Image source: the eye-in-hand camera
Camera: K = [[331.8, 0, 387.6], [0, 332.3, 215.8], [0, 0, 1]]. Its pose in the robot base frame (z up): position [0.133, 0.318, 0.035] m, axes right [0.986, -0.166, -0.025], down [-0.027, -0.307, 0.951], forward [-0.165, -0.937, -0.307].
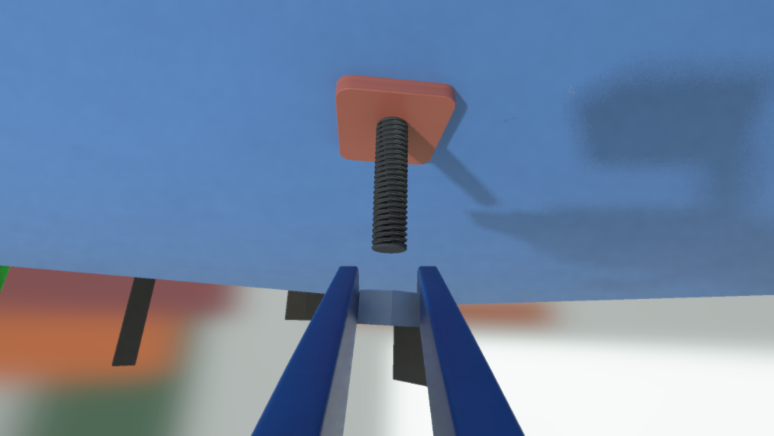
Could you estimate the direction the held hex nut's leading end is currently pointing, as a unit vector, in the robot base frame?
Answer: [0.03, 0.00, -1.00]
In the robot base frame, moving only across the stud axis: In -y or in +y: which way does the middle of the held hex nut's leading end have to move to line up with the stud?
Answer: +y
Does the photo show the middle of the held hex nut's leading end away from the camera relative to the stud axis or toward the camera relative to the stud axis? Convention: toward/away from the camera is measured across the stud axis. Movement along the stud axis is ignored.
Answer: Away
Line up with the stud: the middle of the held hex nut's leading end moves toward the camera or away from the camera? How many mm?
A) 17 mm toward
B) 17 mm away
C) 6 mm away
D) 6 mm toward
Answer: D
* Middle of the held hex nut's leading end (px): (388, 292)
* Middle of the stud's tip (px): (389, 250)
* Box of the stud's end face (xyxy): [371, 246, 406, 253]
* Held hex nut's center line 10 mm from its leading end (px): (387, 324)
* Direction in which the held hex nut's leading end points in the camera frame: [0.05, -0.95, 0.31]
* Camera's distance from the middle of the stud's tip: 10.8 cm
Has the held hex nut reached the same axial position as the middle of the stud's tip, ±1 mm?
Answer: No
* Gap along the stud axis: 13 mm
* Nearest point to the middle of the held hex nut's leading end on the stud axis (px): (388, 291)
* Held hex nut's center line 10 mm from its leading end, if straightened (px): (387, 324)
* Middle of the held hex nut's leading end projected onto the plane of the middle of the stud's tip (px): (389, 253)
